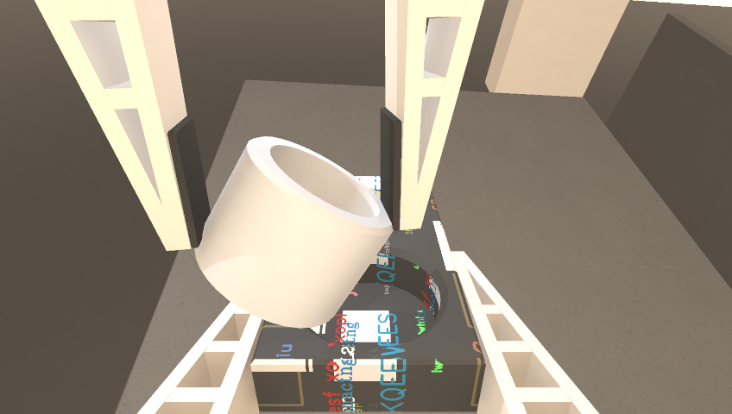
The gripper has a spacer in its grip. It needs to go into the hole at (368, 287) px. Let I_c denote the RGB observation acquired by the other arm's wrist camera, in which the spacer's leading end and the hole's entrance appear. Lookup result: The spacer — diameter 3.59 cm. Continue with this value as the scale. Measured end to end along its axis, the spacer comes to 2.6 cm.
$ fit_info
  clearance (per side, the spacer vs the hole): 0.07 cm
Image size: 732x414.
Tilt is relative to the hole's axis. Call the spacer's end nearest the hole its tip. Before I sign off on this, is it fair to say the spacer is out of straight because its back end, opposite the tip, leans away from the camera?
Yes
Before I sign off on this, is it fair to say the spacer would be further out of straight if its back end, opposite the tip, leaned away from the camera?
Yes
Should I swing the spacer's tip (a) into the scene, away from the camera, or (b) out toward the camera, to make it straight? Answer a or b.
a
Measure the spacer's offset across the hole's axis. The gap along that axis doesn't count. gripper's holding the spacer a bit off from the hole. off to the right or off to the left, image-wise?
to the left
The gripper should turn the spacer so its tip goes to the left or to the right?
So the tip goes to the right.
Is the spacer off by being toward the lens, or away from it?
Toward the lens, 4.0 mm.
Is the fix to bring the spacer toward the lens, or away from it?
Away from the lens, 4.0 mm.
